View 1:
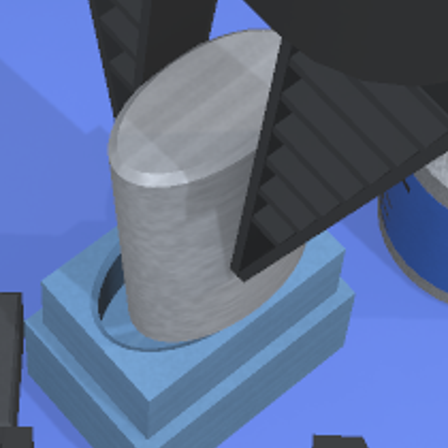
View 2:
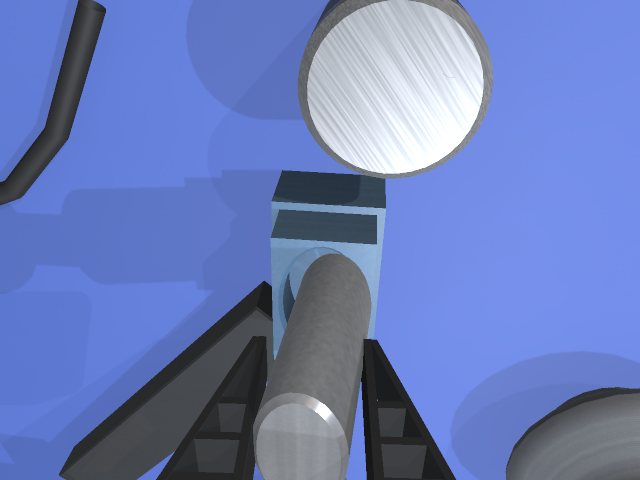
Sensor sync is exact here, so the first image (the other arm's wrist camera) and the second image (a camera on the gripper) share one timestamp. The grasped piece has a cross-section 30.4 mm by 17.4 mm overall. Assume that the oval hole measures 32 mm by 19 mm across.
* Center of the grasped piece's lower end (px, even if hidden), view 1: (219, 270)
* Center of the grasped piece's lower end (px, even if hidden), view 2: (335, 303)
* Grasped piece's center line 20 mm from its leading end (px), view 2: (320, 364)
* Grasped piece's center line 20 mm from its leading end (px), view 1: (215, 196)
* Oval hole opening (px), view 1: (194, 265)

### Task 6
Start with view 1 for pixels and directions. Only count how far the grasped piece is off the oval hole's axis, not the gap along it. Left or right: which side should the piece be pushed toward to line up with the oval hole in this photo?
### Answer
left
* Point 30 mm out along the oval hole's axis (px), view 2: (308, 402)
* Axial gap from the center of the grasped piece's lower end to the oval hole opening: 0.9 mm
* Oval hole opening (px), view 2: (321, 306)

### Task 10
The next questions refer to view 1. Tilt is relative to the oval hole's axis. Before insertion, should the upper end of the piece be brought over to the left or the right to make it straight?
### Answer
right

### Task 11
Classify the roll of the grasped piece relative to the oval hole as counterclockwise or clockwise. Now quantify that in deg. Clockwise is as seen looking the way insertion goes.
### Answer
0°

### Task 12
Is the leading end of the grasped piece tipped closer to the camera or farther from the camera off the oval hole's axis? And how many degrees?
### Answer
2° closer
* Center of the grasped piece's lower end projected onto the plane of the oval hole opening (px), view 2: (335, 301)
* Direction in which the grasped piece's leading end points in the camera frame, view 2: [0.17, -0.53, 0.83]
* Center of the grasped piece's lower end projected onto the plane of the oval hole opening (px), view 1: (219, 273)

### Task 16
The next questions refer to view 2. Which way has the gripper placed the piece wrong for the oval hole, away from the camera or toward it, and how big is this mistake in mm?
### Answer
Toward the camera, 2.1 mm.

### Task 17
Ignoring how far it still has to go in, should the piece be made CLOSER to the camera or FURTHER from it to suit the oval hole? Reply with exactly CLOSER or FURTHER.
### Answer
FURTHER
